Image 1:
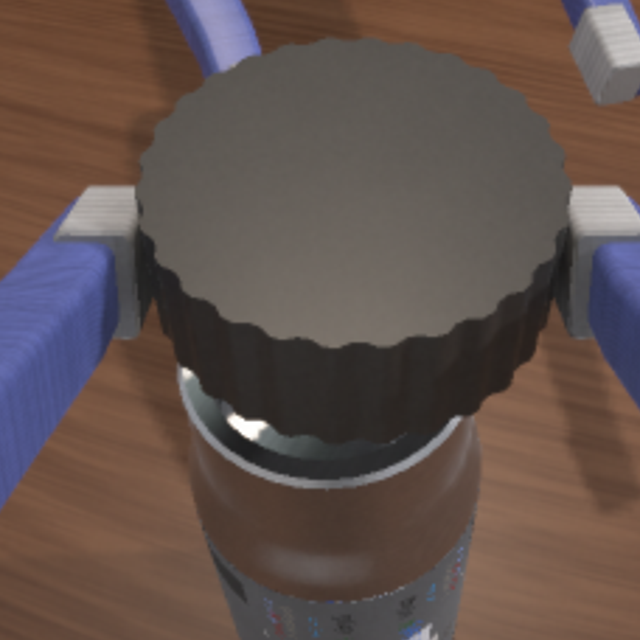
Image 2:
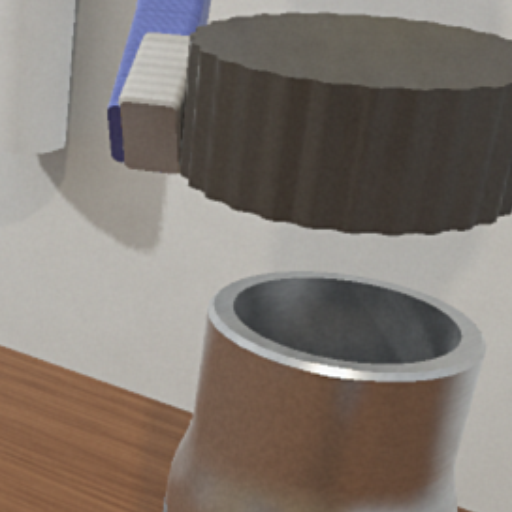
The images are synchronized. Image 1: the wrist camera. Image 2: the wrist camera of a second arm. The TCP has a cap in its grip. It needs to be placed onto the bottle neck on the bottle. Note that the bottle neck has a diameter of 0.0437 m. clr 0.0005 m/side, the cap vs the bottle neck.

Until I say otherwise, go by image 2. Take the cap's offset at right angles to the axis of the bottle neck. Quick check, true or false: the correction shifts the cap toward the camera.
True
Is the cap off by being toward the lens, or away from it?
Away from the lens, 2.7 mm.
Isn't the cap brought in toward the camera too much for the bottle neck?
No
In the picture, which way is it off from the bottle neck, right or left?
left
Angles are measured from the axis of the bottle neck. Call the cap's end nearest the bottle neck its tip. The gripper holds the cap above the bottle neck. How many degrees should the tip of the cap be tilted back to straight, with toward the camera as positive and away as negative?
+2°
